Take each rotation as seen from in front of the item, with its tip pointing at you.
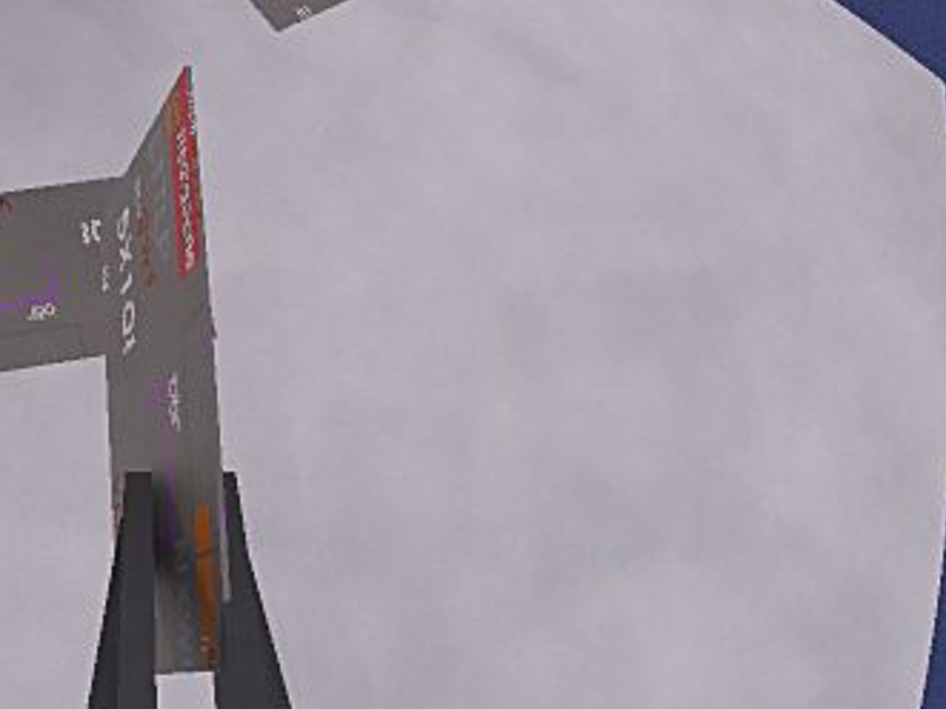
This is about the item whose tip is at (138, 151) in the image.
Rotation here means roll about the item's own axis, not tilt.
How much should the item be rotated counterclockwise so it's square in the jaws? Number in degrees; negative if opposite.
-15
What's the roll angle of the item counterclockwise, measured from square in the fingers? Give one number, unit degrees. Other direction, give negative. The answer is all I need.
15
